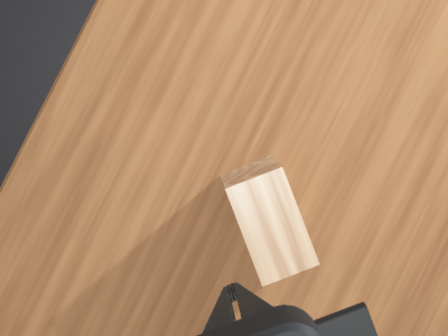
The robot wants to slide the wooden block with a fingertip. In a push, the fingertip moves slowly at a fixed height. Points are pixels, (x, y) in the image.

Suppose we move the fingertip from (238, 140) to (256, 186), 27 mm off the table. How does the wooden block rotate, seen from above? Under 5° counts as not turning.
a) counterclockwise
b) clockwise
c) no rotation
c
